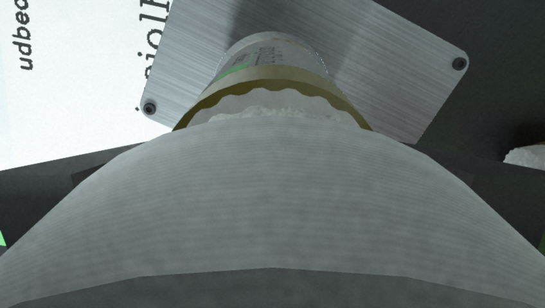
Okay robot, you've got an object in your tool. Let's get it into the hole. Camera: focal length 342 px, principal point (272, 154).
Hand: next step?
It's lined up and straight, so slide it straight in.
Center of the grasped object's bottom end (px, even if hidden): (272, 92)
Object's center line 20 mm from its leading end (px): (272, 103)
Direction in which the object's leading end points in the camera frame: [0.00, -0.40, 0.92]
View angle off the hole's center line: 14 degrees
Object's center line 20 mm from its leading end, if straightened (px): (272, 104)
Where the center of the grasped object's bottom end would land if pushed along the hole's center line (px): (272, 92)
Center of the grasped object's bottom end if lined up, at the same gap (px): (271, 93)
